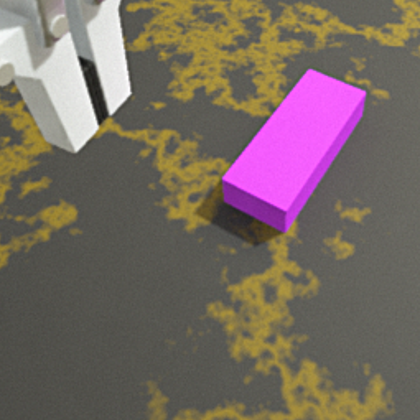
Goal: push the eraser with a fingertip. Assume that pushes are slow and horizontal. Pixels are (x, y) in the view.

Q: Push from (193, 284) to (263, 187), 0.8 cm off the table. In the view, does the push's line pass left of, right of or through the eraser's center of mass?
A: Through it

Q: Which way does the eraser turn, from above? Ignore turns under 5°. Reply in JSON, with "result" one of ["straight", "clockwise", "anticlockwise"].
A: {"result": "straight"}
